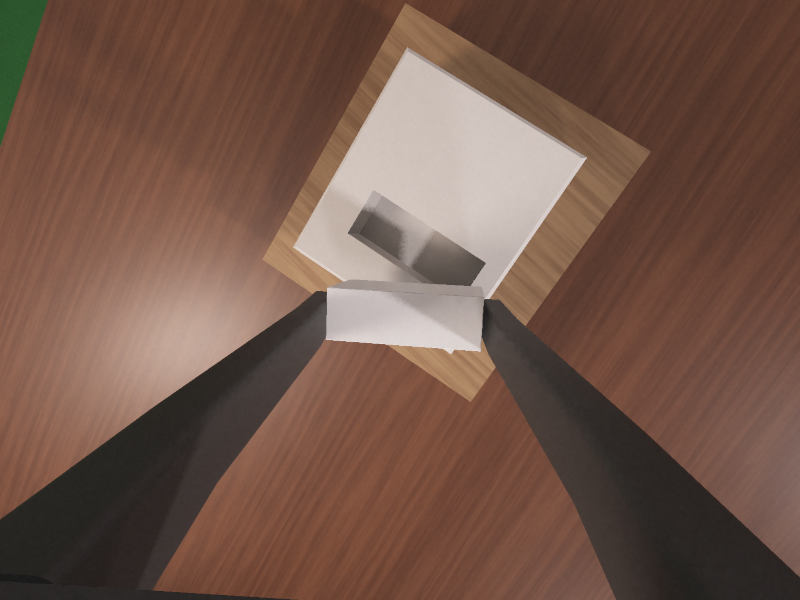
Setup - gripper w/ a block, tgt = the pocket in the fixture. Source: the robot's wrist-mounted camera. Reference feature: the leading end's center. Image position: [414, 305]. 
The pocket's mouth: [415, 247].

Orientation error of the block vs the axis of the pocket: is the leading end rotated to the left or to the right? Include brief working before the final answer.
Leading end at [414, 305]
30 mm back along its center line: [403, 317]
If it were straight, that would be at [399, 318]
The difference has a component of 4.2 px to the right
At about 3.04 px/mm, that's 4.2 / 3.04 = 1.4 mm
Its tail end leans asin(1.4 / 30) = 3° that way, so its leading end points to the left
Answer: Left
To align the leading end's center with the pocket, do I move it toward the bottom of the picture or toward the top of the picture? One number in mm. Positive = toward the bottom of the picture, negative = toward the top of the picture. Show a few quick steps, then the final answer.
Leading end at [414, 305], pocket at [415, 247]
Gap along the axis ≈ 10.4 mm
Pushed straight in, it lands at [418, 301]
Its miss has a component of 54.0 px toward the bottom of the picture
Scale that way ≈ 2.48 px/mm
Offset = 54.0 / 2.48 = 21.8 mm
Answer: -21.8
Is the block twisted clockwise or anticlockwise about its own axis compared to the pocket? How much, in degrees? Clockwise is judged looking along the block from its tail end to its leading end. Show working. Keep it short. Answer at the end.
Across its leading end, its midline runs from [350, 301] to [480, 309]
Matched to the pocket, that would run from [359, 269] to [469, 341]
So it's rolled about 30° anticlockwise
Answer: 30 deg anticlockwise
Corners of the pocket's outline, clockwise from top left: [373, 189], [486, 263], [457, 306], [347, 233]
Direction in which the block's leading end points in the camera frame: [0.14, -0.13, 0.98]
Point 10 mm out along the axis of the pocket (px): [411, 248]
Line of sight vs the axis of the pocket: 9 deg
